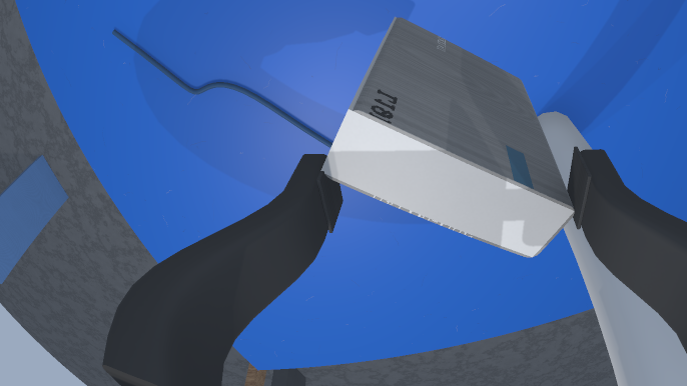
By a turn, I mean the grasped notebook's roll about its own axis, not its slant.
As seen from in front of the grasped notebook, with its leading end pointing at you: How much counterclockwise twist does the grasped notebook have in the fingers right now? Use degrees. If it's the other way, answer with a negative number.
30
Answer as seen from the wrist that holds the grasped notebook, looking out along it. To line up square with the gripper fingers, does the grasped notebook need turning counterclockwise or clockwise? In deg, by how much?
Counterclockwise, 30 degrees
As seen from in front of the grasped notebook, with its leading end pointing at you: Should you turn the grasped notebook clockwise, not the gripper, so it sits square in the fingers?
Yes
